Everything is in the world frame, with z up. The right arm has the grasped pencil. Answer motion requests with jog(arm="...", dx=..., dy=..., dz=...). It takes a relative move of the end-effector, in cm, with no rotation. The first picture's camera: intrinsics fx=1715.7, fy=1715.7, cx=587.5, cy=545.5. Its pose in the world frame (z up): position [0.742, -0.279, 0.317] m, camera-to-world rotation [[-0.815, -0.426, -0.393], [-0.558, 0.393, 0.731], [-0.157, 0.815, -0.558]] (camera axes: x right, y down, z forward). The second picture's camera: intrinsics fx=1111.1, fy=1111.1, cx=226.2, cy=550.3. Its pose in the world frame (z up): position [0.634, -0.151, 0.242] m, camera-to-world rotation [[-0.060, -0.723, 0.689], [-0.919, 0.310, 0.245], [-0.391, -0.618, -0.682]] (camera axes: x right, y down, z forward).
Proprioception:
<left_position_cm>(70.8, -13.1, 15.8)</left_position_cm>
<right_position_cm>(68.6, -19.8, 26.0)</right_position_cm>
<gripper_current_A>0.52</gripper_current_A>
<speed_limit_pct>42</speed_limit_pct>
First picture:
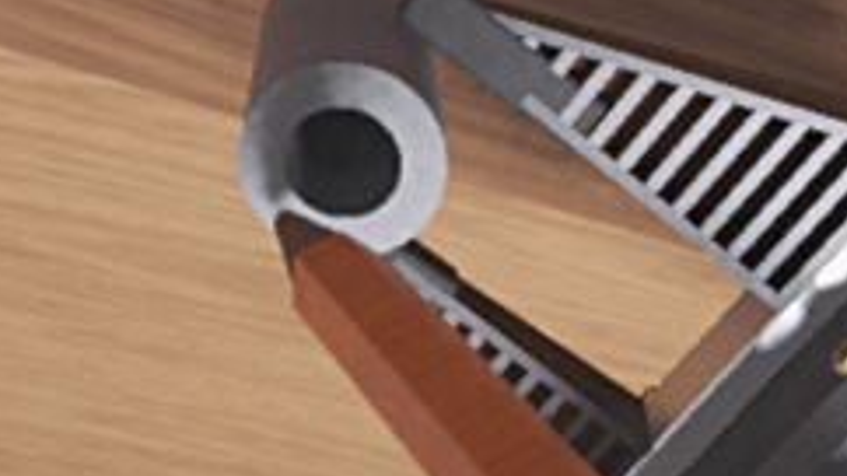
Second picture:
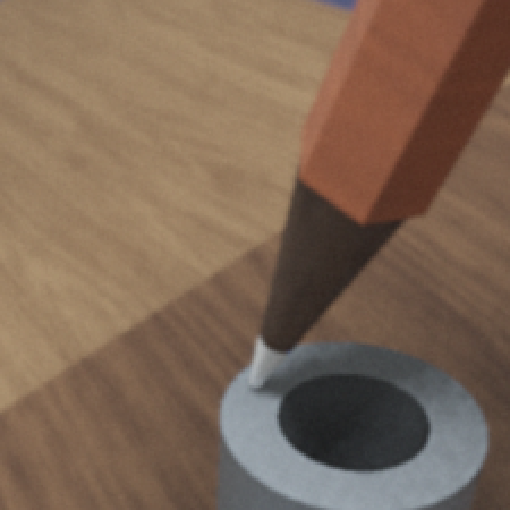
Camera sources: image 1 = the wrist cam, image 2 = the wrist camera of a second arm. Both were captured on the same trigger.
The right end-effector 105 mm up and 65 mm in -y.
jog(arm="right", dx=0.0, dy=-6.5, dz=10.5)
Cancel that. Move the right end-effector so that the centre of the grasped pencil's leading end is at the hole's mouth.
jog(arm="right", dx=-0.4, dy=-0.7, dz=-0.4)
